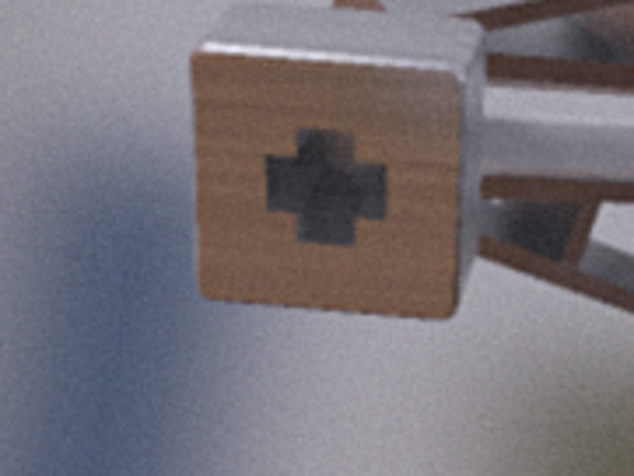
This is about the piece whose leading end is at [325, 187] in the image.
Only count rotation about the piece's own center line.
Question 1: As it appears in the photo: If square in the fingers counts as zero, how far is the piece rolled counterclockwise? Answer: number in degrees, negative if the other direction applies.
15

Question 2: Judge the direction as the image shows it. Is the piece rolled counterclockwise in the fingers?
yes
